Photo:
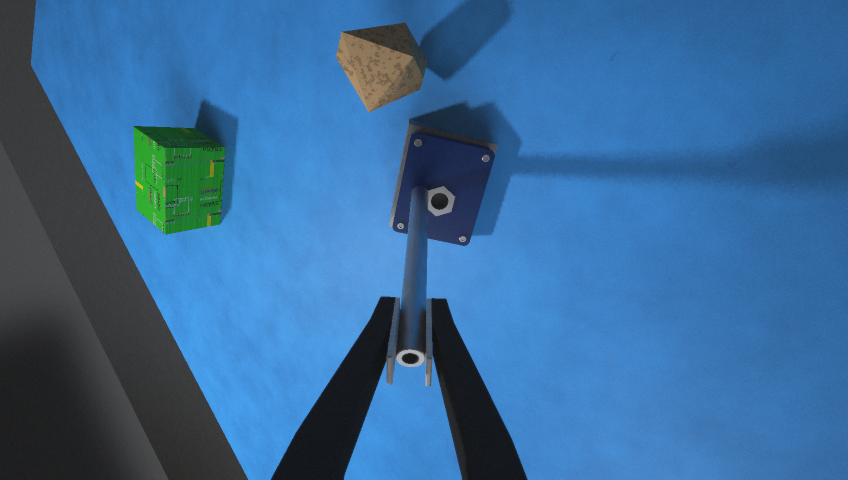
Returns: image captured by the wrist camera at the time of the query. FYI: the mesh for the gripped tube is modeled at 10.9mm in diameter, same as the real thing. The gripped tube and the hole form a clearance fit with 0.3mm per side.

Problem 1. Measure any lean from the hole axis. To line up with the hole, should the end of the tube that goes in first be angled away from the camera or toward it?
away

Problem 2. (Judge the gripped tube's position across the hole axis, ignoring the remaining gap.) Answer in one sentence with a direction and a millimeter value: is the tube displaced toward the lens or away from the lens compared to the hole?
It is displaced 6 mm toward the lens.

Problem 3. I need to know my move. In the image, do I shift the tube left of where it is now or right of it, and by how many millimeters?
Right of it, 13 mm
